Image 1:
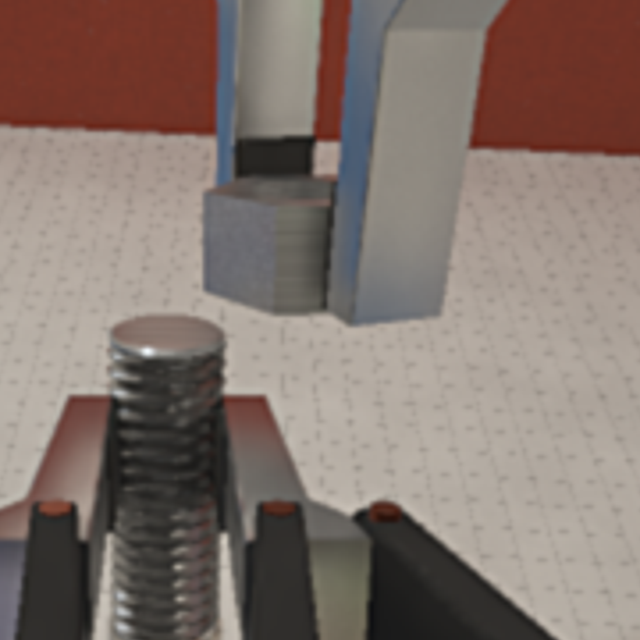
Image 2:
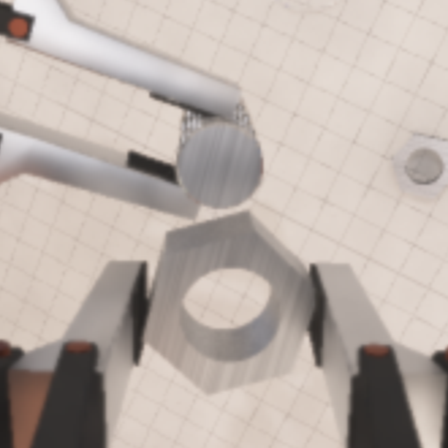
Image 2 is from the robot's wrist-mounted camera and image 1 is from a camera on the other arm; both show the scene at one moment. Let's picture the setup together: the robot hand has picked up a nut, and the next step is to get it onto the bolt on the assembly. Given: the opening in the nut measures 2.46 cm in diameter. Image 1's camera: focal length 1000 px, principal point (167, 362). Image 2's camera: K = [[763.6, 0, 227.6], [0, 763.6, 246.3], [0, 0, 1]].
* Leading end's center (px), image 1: (310, 289)
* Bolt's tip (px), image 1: (167, 331)
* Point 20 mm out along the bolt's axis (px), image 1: (167, 230)
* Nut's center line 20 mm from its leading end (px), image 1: (314, 191)
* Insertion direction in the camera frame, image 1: [-0.01, 0.94, 0.35]
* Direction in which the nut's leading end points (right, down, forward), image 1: [0.01, 0.95, 0.32]
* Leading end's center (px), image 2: (225, 286)
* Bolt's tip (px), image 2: (219, 167)
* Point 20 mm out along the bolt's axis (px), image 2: (221, 184)
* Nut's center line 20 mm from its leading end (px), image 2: (230, 315)
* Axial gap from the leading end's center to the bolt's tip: 5.0 mm
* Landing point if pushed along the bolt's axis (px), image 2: (224, 280)
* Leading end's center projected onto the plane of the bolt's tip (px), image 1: (309, 313)

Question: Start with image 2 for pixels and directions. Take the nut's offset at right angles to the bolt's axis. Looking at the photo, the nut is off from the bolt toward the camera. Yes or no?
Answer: No

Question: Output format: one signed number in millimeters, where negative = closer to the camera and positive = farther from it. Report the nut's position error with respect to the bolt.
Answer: 31.6

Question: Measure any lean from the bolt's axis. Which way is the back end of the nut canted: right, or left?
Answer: It's canted right.
